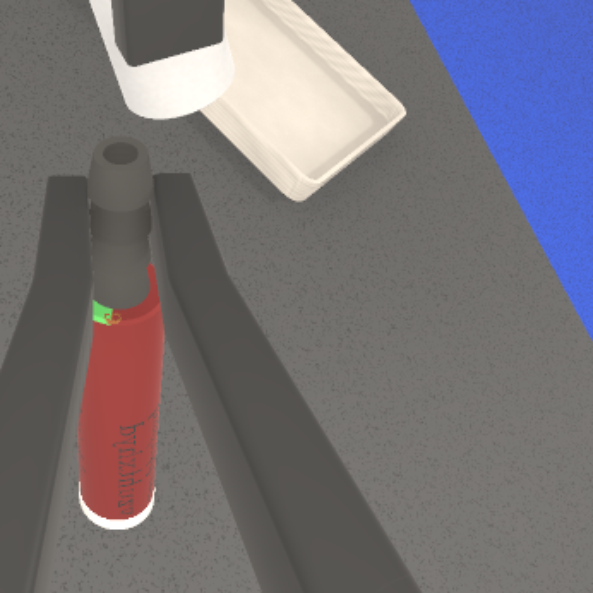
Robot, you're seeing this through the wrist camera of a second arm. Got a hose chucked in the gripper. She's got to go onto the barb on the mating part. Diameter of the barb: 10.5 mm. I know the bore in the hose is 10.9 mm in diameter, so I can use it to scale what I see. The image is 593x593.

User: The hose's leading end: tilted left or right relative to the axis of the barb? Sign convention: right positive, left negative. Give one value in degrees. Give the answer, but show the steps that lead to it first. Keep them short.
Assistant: Leading end at (179, 85)
10 mm back along its center line: (160, 22)
If it were straight, that would be at (183, 20)
The difference has a component of 23.2 px left
At about 7.78 px/mm, that's 23.2 / 7.78 = 3.0 mm
Its tail end leans asin(3.0 / 10) = 17° that way, so its leading end points right
=> 17
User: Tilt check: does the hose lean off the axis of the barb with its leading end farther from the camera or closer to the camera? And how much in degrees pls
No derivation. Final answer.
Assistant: closer, 1°
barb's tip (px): (120, 153)
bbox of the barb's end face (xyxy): [93, 136, 148, 171]
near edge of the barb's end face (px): (119, 171)
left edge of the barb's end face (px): (93, 152)
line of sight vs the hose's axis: 57°
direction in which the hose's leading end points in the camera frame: [0.33, 0.68, 0.65]
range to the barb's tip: 13.5 cm
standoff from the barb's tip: 12.2 mm
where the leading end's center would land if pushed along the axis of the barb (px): (174, 154)
